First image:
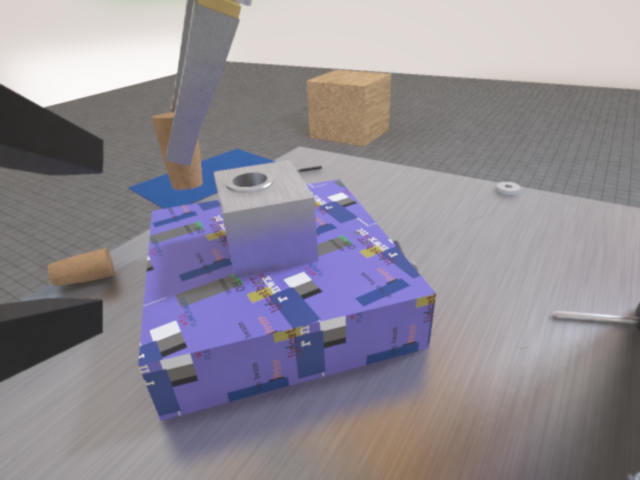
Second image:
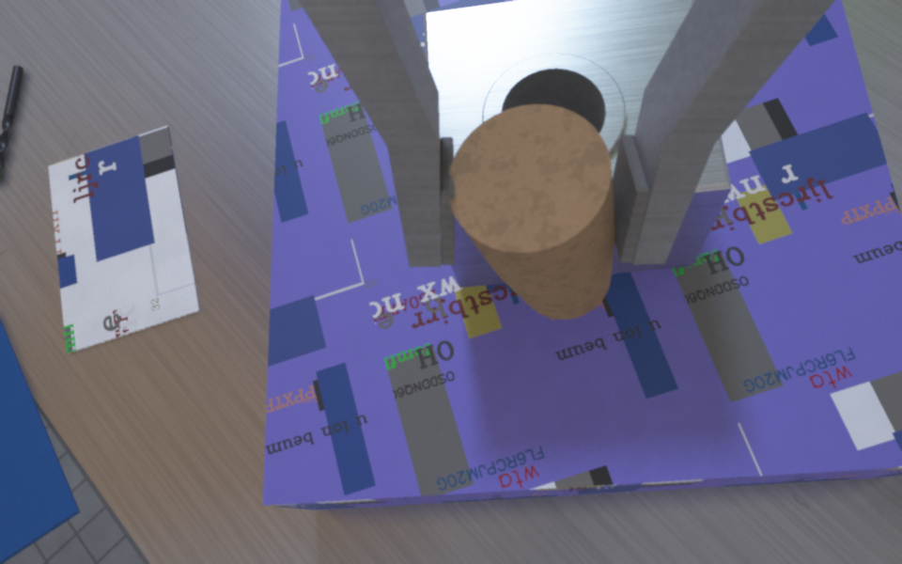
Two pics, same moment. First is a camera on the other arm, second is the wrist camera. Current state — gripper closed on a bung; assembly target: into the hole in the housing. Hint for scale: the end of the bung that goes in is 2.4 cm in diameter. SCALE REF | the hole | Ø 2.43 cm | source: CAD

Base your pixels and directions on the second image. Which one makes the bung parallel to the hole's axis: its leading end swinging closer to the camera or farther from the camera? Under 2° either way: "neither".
neither
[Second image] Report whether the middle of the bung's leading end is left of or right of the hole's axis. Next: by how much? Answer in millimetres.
2 mm right
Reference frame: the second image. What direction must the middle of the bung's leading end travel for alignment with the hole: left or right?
Left
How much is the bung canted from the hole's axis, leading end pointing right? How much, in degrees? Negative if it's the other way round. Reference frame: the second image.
7.5
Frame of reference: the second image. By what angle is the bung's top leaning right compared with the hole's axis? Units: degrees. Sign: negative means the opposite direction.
-7.5
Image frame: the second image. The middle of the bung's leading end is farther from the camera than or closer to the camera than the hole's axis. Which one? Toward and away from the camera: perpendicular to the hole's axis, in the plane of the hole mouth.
Closer
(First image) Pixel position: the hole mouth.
(249, 179)
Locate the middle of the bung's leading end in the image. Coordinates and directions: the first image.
(187, 185)
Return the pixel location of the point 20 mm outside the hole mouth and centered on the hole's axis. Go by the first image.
(245, 151)
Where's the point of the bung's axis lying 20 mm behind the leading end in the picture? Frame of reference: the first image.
(181, 155)
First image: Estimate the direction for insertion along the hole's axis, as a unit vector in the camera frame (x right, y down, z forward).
[0.05, 0.84, 0.54]
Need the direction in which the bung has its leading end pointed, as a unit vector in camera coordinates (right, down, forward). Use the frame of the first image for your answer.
[0.07, 0.90, 0.42]
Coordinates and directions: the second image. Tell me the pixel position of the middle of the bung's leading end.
(564, 275)
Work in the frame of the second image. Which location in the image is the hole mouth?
(552, 112)
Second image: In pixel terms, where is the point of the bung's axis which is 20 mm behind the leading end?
(550, 239)
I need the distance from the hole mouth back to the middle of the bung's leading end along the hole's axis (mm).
3
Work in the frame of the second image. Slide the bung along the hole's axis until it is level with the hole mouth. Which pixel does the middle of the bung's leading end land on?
(564, 279)
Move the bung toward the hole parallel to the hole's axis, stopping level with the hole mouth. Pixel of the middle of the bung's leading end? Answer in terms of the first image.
(188, 188)
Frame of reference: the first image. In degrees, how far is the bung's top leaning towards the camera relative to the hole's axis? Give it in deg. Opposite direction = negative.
-7.5
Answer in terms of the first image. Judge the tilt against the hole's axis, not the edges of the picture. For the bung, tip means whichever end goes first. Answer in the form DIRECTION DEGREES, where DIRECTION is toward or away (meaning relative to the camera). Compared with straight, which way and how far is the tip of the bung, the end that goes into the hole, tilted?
toward 7.5
